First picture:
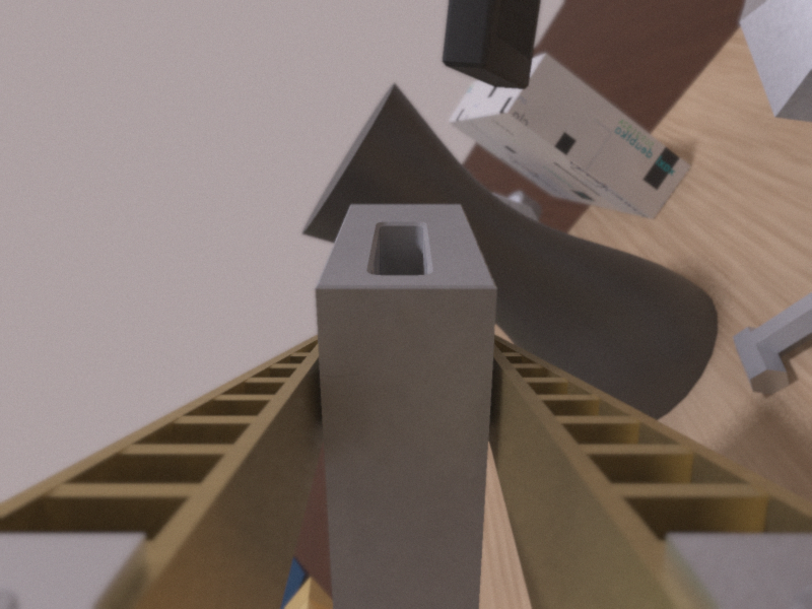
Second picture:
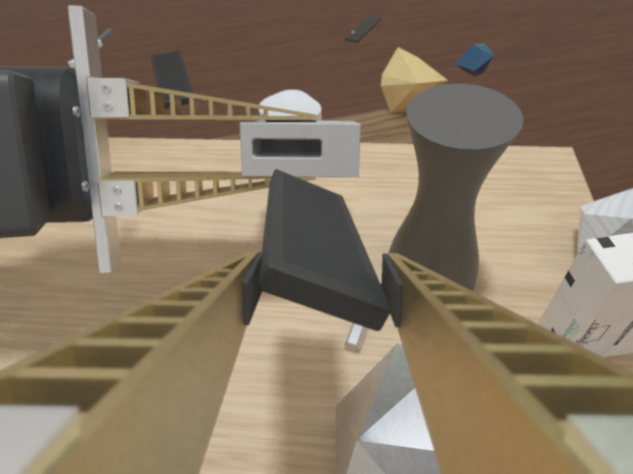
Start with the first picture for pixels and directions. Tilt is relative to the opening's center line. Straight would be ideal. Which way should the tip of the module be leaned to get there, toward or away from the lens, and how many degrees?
Away from the lens, 5°

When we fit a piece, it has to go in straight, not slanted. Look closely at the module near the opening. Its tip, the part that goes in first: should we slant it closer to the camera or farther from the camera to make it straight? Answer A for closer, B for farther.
B

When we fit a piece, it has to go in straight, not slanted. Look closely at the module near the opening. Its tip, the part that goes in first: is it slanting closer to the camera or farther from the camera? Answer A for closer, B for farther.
A

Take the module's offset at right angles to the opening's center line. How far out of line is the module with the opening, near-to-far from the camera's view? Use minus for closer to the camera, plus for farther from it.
+11.3 mm

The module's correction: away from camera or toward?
Toward the camera.

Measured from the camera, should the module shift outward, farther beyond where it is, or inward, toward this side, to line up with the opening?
Inward

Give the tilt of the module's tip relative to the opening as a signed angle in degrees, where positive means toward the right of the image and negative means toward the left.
-6°

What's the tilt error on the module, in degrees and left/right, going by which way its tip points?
6° left

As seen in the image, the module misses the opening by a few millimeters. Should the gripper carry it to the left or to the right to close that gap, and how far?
To the left, 14.6 mm

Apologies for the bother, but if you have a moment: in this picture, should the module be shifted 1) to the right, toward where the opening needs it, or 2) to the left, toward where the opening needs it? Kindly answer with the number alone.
2

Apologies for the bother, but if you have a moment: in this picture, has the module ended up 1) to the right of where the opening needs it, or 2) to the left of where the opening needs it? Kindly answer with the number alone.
1
